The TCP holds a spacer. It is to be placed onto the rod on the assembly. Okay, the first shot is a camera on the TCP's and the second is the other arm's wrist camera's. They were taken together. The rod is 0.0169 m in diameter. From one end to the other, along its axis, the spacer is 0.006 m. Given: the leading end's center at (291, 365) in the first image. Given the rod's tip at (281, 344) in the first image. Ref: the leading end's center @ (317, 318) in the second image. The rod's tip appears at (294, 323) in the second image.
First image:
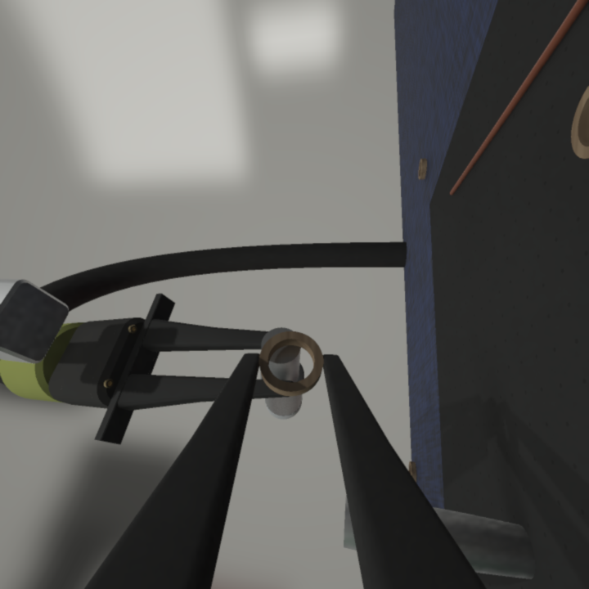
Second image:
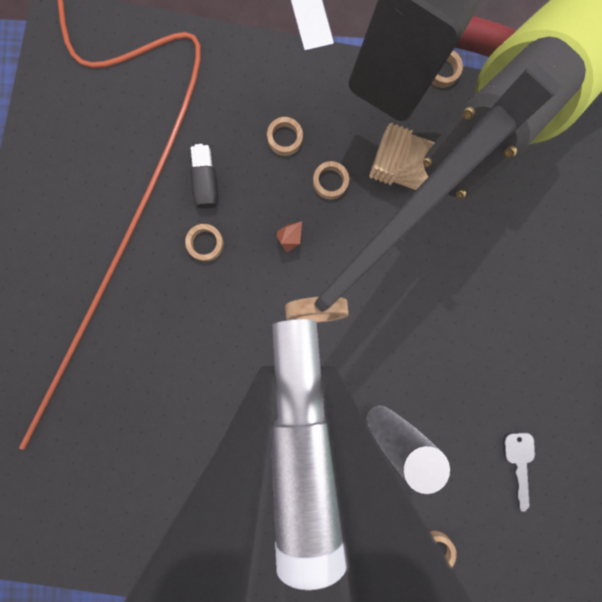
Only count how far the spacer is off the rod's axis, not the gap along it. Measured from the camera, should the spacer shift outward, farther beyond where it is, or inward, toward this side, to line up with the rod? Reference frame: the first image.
Outward

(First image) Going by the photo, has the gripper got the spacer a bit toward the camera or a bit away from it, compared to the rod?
A bit toward the camera, 10 mm.

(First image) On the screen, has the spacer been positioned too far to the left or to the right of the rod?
It has been positioned too far to the right.

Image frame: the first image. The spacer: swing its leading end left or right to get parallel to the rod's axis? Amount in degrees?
0 deg
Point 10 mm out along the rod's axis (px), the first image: (280, 334)
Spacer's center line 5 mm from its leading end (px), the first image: (291, 360)
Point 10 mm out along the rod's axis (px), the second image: (292, 298)
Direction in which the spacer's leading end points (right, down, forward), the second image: [0.07, 0.98, -0.19]
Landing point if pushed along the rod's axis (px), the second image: (317, 324)
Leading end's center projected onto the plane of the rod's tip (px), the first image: (291, 367)
